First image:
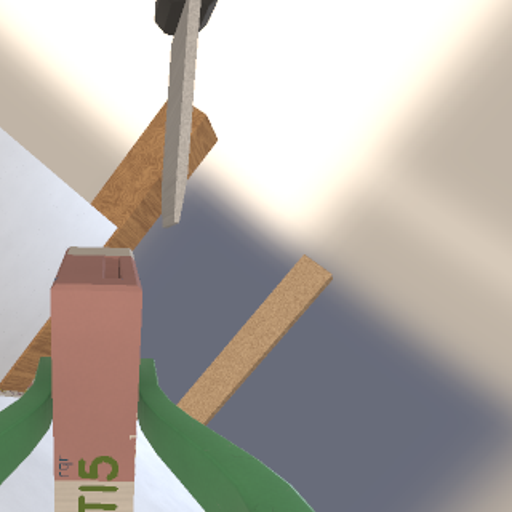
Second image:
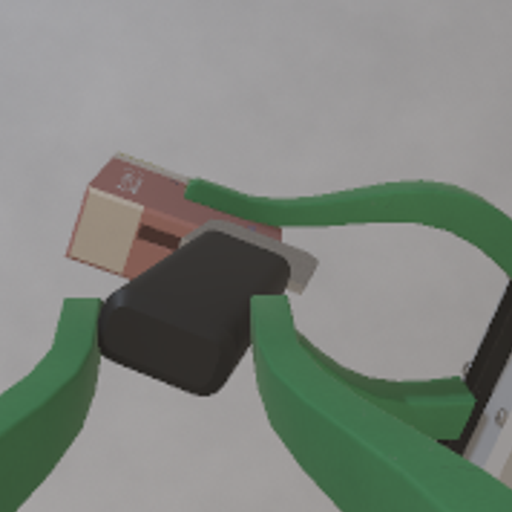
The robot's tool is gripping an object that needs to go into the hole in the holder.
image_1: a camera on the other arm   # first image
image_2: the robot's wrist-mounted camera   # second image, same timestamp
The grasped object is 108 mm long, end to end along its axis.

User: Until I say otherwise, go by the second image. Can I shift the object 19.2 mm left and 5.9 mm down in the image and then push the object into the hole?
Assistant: Not yet. Swing the object's rear end 9° right and 5° down in the image, pivoting on its tip. Then make that move, and slide it straight in.
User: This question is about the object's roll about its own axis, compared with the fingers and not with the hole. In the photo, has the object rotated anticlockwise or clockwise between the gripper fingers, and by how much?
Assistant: It has rotated 20° clockwise between the fingers.
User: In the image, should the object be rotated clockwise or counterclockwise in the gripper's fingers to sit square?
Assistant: counterclockwise
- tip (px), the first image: [170, 225]
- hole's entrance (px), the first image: [112, 266]
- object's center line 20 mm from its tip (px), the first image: [177, 125]
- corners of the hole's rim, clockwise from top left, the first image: [105, 256], [118, 256], [121, 278], [104, 277]
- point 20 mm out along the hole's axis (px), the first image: [114, 180]
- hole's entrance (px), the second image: [192, 250]
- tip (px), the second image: [268, 239]
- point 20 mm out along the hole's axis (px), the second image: [187, 270]
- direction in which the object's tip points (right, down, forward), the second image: [0.18, -0.22, 0.96]
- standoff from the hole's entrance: 11.9 mm
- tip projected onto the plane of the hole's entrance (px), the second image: [268, 228]
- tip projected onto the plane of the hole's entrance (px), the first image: [166, 280]
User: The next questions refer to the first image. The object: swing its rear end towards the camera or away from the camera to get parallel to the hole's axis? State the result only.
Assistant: towards
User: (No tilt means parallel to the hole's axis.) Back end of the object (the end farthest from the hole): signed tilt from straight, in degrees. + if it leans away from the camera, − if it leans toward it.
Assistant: 10°
